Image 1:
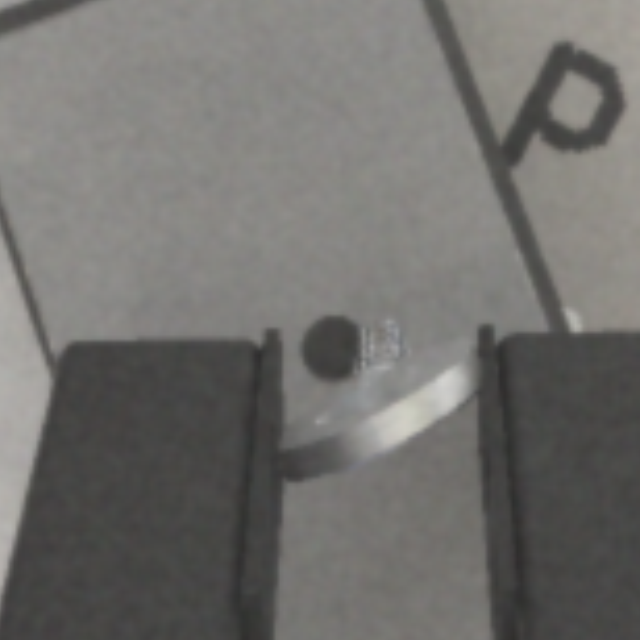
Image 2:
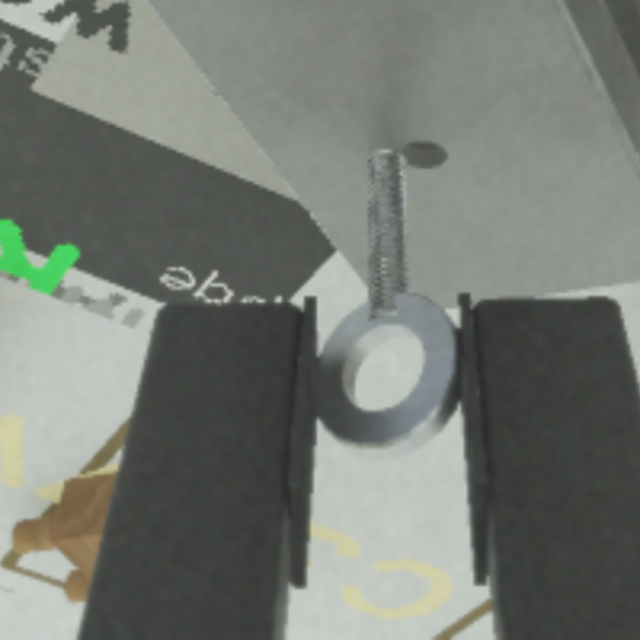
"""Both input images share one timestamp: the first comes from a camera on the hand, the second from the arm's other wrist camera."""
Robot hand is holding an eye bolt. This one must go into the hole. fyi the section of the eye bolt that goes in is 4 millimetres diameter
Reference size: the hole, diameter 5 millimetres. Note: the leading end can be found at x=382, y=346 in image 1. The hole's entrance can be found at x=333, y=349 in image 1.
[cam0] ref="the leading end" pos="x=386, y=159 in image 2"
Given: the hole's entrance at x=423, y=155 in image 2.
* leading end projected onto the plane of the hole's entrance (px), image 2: x=386, y=155
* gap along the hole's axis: 0.5 mm
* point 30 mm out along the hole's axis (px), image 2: x=413, y=449
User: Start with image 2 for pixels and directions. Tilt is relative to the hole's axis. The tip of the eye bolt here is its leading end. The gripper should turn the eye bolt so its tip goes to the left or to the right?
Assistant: So the tip goes to the right.
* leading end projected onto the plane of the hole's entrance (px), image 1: x=382, y=345
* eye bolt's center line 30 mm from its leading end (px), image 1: x=379, y=434
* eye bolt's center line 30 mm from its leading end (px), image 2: x=389, y=447
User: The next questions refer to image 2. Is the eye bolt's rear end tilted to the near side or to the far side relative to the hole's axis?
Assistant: near side
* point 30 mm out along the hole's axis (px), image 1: x=346, y=411
